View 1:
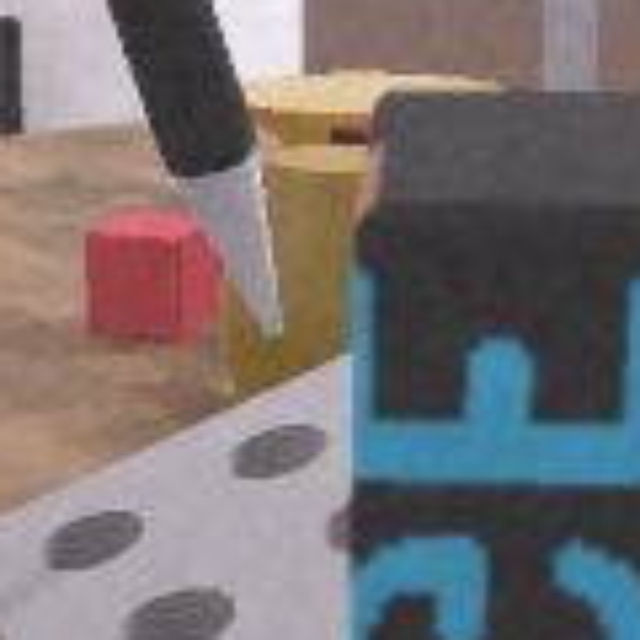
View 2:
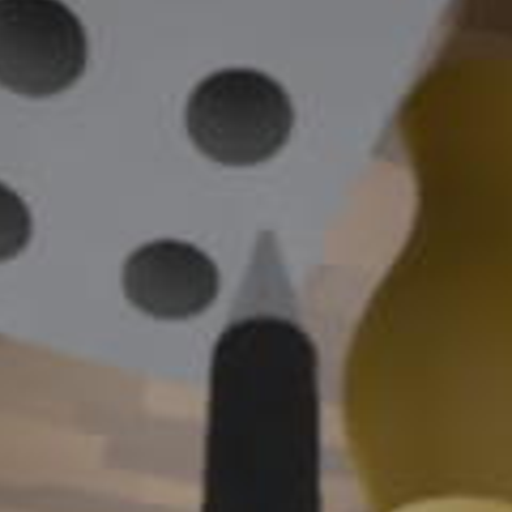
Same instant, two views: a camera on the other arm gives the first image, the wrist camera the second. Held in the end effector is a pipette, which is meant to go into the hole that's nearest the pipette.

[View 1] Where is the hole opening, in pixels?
(276, 451)
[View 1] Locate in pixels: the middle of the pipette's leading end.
(273, 331)
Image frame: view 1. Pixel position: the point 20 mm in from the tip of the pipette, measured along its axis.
(214, 159)
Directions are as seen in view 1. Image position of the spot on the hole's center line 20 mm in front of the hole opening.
(224, 275)
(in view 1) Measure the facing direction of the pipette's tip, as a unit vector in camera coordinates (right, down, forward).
[0.31, 0.87, 0.39]
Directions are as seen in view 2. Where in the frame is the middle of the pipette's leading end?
(266, 236)
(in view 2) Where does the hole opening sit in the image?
(239, 118)
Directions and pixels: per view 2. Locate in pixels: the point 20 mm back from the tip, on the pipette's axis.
(264, 355)
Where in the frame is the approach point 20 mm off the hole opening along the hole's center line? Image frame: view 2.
(236, 239)
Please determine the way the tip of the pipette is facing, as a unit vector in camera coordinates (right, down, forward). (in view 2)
[0.02, -0.73, 0.68]
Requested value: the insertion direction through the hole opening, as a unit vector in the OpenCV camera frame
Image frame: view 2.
[0.00, -0.78, 0.63]
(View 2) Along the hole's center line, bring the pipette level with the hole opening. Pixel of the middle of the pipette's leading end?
(266, 177)
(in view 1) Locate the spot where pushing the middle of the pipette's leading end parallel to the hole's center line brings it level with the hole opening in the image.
(298, 416)
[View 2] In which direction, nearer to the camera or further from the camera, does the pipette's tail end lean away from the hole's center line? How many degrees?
nearer, 4°
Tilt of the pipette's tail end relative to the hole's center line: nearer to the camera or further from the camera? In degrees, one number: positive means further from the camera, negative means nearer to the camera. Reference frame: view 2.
-4
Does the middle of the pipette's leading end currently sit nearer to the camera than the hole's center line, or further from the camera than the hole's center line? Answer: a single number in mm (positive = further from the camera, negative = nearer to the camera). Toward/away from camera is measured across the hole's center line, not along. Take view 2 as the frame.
+7
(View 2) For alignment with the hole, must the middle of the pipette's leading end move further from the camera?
no
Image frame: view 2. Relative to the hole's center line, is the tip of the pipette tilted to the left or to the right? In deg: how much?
right, 1°
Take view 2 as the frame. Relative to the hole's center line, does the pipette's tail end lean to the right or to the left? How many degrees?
left, 1°
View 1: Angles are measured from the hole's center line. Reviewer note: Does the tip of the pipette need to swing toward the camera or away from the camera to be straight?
The tip needs to swing 3° toward the camera.
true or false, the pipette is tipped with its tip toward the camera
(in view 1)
false
